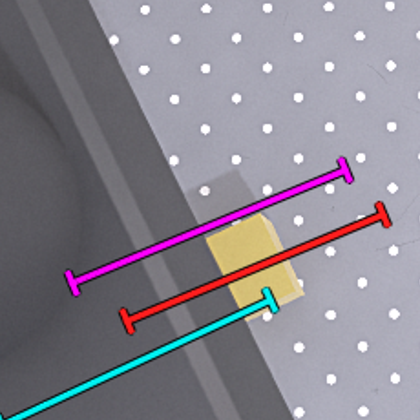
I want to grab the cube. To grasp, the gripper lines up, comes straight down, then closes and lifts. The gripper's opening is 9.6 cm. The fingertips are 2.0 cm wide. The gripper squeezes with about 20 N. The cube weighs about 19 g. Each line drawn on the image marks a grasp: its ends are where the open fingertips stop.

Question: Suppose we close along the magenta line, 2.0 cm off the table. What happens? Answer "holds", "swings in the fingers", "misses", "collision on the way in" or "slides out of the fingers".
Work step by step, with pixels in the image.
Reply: Open fingertips: (72, 283) and (345, 170)
Way in: clear.
The fingers overlap it by 0.8 cm from their tips.
Width at the pads: 2.7 cm
Once gripped, the pads press on it head-on.
Weight: about 19 g
Center of mass: (245, 273), 1.2 cm horizontally from the middle of where it's gripped
The pads can hold that.
Answer: holds
